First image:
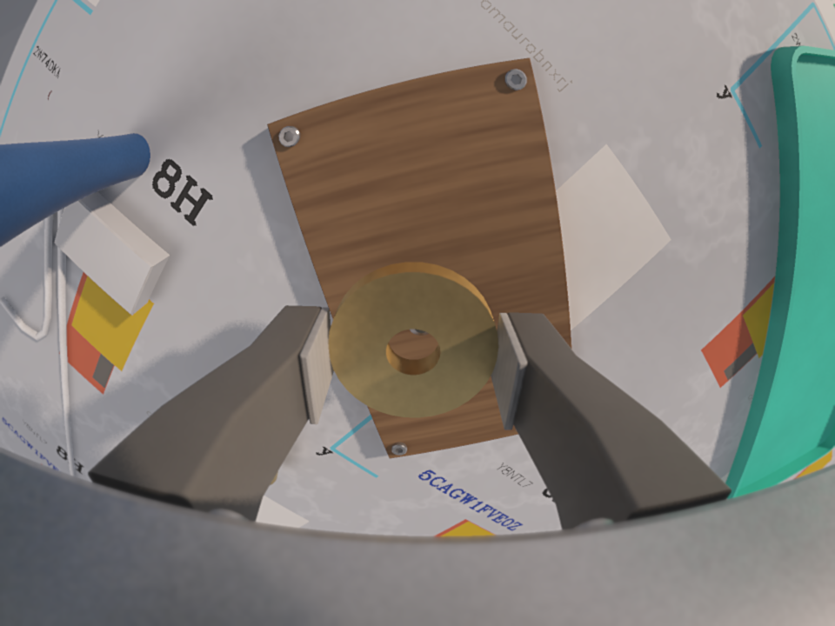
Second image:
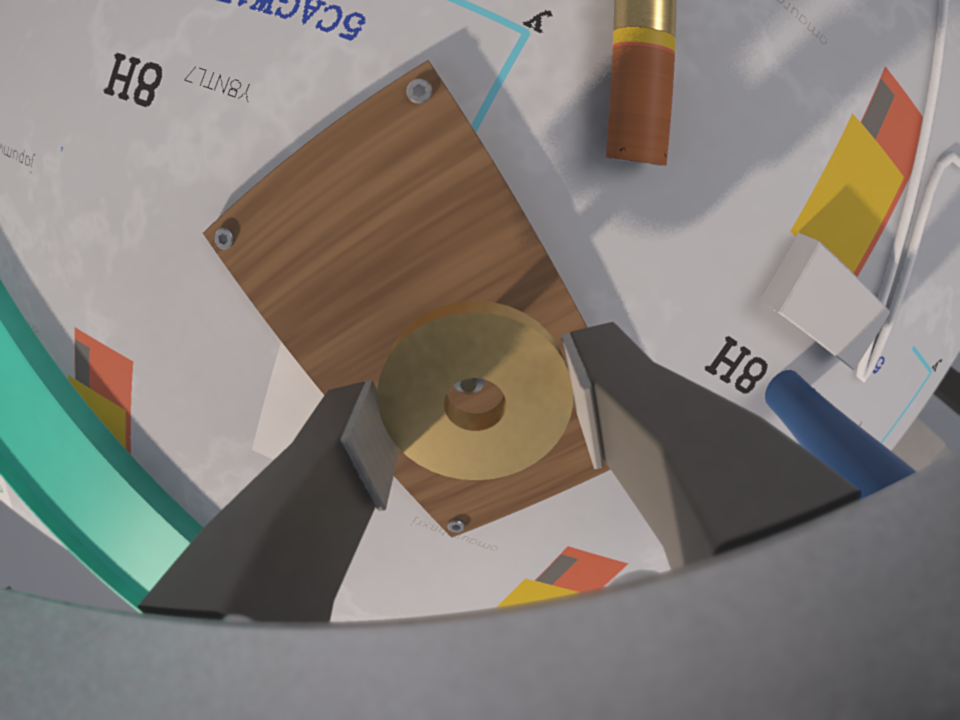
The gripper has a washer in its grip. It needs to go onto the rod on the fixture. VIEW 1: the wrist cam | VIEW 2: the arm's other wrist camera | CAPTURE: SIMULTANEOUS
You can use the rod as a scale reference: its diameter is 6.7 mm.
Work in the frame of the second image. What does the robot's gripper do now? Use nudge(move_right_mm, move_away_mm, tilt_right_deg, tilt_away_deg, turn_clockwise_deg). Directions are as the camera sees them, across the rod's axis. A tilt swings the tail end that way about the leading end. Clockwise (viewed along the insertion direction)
nudge(-1.5, 1.5, 0, 0, 0)
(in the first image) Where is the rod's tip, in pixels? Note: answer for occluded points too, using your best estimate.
(421, 326)
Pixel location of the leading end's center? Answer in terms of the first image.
(413, 338)
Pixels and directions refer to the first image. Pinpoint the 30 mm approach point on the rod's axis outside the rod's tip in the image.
(422, 405)
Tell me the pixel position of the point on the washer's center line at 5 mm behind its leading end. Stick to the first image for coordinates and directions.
(413, 349)
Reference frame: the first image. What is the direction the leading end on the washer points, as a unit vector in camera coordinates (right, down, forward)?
[0.00, -0.45, 0.90]
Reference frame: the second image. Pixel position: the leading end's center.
(475, 388)
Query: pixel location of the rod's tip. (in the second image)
(468, 385)
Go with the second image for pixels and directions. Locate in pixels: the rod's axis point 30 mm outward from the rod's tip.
(464, 477)
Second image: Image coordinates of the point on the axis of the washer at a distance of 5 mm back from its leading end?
(475, 401)
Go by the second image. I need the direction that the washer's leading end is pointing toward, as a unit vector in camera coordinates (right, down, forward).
[0.00, -0.45, 0.90]
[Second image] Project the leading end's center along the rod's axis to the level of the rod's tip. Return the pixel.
(475, 379)
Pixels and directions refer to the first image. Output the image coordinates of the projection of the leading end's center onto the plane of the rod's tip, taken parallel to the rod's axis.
(413, 330)
